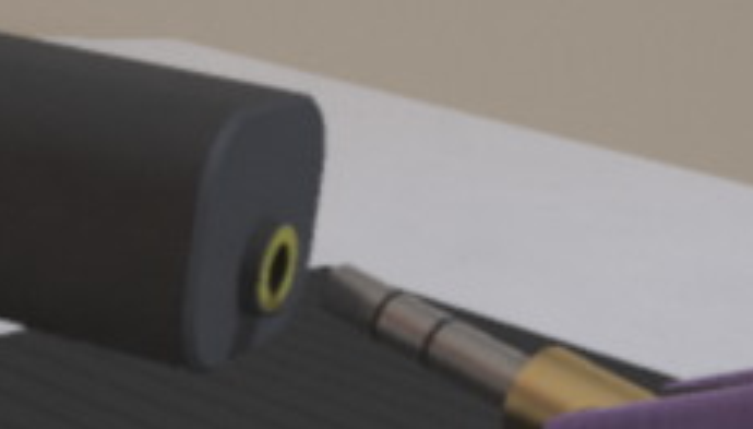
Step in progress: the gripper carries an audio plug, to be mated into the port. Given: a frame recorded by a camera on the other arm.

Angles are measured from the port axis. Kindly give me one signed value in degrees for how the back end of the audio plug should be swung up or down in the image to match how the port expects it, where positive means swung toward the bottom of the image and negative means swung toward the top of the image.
-12°
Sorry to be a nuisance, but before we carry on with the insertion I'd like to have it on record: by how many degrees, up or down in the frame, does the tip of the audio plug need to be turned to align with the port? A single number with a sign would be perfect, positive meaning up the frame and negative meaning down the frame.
-12°
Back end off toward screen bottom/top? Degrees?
Toward screen bottom, 12°
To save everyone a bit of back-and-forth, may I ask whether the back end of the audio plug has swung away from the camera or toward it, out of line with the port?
Toward
